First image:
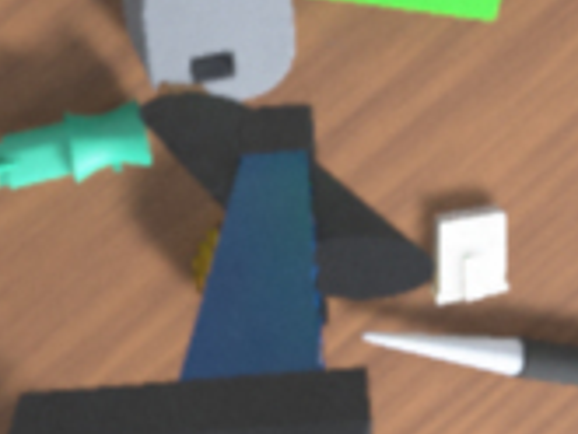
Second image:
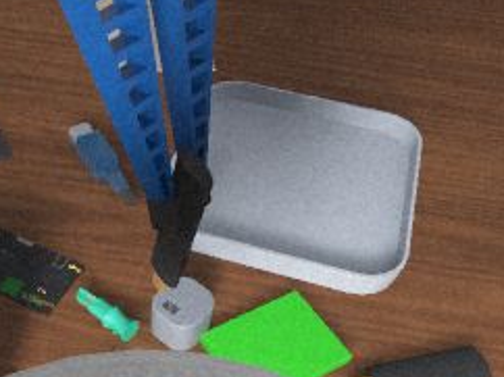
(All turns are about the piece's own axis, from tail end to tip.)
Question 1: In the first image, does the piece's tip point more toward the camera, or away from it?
away
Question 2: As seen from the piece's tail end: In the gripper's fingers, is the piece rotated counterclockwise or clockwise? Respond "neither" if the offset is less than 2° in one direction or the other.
clockwise
